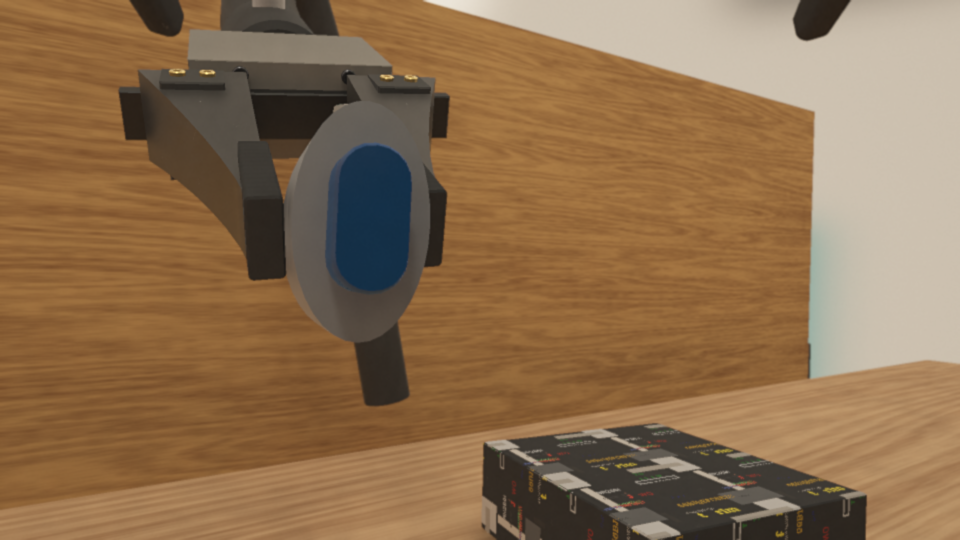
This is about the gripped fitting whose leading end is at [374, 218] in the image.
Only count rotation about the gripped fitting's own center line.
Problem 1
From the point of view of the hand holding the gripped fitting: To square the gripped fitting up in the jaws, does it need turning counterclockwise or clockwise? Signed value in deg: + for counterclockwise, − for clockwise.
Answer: -7
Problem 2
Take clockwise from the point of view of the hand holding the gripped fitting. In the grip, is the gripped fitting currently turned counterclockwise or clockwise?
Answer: counterclockwise
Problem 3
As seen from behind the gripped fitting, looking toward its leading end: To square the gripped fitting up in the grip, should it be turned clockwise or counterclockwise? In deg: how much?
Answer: clockwise, 7 degrees
